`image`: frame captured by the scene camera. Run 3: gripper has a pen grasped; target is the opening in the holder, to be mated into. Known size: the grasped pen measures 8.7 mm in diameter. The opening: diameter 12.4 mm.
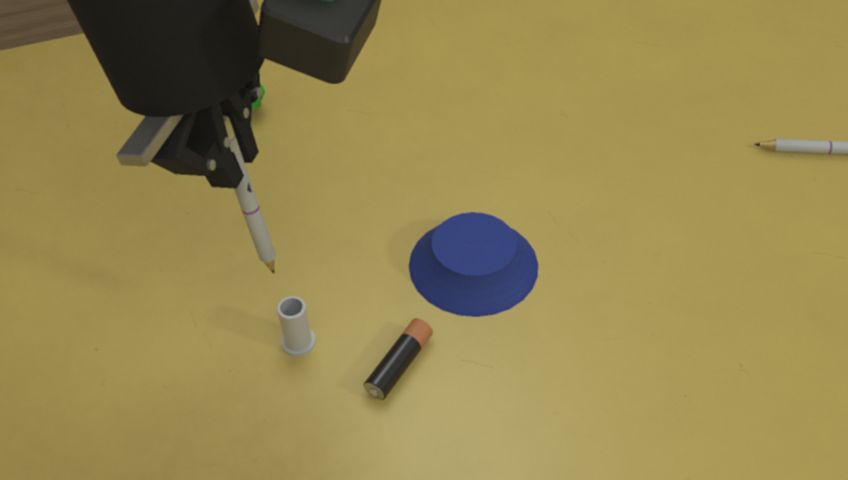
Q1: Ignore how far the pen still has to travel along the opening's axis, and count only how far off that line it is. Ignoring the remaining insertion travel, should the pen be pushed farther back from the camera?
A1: No.
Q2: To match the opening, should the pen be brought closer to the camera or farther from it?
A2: Closer
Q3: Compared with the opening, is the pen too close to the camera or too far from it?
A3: Too far
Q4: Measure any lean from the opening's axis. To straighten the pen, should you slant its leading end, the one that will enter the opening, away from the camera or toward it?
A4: away
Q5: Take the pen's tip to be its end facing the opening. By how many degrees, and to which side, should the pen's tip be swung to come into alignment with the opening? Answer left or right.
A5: 4.9 degrees, left
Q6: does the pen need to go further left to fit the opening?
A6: no
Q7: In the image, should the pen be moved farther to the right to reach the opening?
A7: Yes
